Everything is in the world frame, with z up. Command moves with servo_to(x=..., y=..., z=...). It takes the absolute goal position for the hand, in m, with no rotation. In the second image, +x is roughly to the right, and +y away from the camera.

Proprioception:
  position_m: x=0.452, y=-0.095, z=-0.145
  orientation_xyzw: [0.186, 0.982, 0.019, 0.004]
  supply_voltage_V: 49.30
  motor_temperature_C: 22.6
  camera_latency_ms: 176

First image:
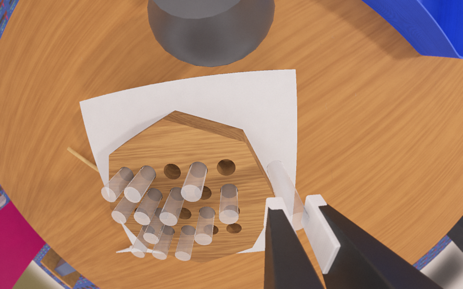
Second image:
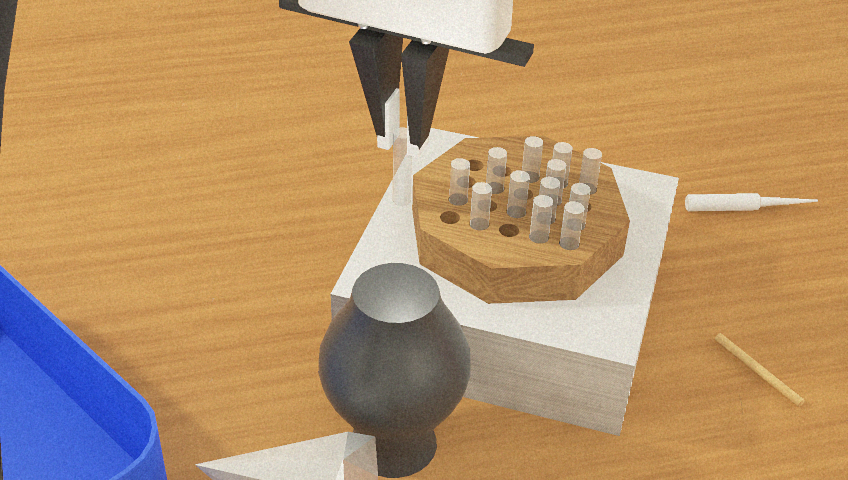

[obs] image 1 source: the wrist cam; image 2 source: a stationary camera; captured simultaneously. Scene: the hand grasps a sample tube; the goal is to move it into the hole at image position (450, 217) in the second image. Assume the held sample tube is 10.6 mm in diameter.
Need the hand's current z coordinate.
-0.145
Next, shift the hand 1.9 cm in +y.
servo_to(x=0.452, y=-0.076, z=-0.145)
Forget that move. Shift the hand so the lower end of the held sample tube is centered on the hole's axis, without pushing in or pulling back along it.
servo_to(x=0.480, y=-0.104, z=-0.145)
